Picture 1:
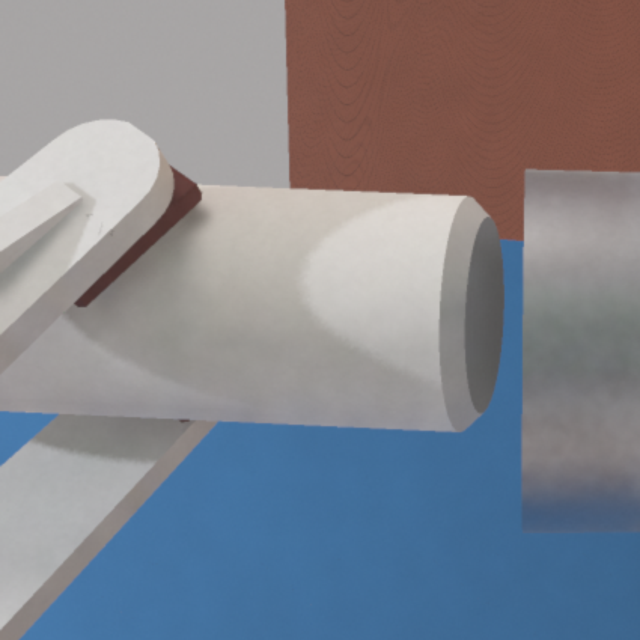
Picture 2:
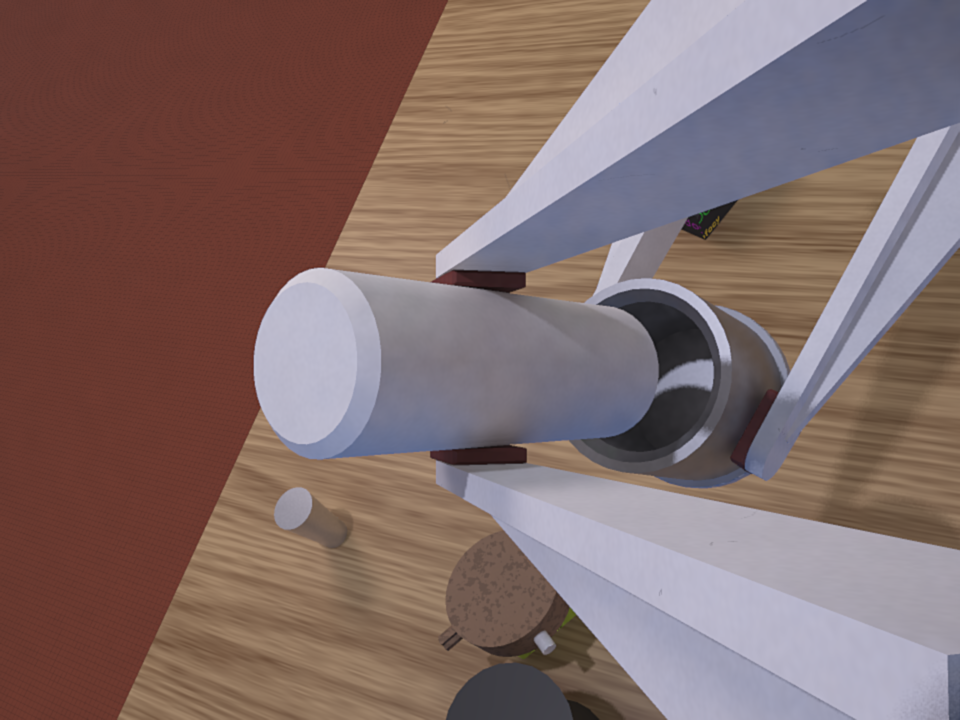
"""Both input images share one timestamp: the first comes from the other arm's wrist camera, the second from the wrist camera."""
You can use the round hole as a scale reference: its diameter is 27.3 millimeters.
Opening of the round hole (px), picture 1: [524, 351]
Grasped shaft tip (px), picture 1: [485, 315]
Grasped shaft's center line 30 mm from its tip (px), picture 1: [182, 301]
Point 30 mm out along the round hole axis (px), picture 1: [200, 348]
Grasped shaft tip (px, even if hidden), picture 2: [605, 371]
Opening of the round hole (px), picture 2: [634, 374]
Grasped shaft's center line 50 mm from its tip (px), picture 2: [406, 366]
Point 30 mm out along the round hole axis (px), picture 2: [552, 346]
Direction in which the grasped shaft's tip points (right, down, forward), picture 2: [0.64, 0.03, 0.77]
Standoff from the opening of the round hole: 4 mm
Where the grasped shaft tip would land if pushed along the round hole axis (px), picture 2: [614, 374]
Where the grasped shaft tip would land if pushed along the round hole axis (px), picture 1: [524, 315]
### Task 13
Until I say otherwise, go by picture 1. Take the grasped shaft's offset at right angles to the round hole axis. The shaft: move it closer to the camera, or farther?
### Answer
Closer
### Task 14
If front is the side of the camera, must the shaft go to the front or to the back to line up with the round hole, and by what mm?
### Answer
To the front, 2 mm.
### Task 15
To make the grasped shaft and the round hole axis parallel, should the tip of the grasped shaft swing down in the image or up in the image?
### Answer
Up
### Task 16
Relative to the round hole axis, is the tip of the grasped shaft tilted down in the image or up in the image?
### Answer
Down
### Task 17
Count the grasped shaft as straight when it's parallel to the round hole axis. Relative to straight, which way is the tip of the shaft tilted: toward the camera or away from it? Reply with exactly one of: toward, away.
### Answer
toward
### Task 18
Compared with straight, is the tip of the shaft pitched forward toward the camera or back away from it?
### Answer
The tip is pitched forward toward the camera.
